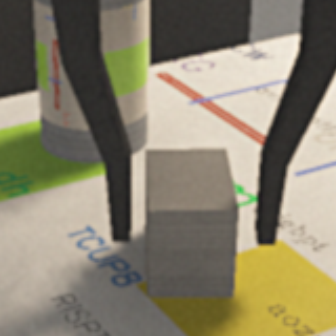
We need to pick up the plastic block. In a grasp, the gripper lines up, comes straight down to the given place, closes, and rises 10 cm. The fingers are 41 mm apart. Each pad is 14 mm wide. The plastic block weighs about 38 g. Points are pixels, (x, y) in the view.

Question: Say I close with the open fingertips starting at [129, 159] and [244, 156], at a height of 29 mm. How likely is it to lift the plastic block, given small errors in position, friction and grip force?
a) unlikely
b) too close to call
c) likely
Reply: c
